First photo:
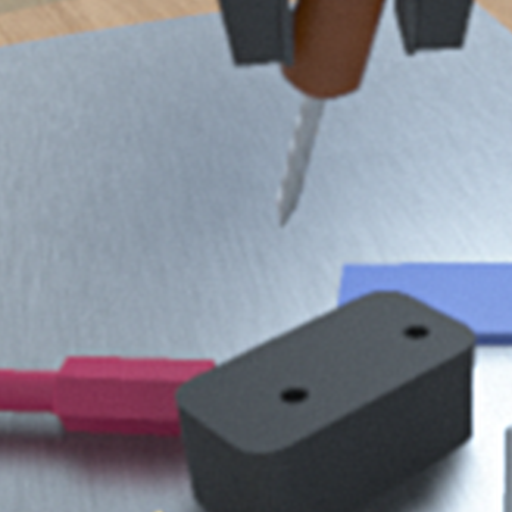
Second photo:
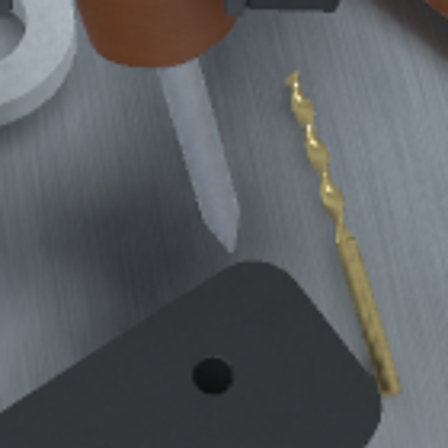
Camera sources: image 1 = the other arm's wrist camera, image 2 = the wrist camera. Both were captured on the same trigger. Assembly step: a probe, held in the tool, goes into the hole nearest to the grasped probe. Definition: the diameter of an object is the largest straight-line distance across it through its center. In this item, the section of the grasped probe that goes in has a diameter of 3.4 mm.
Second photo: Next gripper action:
Tilt the probe's upper end 17° to the right and 12° toward the viewer, pivoting on its bottom. Move the probe 0.7 mm to the right and 1.3 mm toward the viewer. Then push it straight in.
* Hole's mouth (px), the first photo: [293, 395]
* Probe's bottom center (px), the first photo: [281, 227]
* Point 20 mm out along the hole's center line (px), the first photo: [284, 292]
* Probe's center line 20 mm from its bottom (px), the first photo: [307, 125]
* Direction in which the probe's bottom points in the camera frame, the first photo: [-0.29, 0.62, 0.73]
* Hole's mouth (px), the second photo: [213, 375]
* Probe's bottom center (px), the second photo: [231, 250]
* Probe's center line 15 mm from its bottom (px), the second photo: [200, 141]
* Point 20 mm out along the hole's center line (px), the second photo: [226, 312]
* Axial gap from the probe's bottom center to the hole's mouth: 32.4 mm
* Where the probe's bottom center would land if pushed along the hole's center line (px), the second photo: [209, 364]
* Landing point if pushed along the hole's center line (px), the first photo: [297, 399]
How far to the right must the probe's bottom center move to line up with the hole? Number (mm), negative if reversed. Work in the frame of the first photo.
-0.5
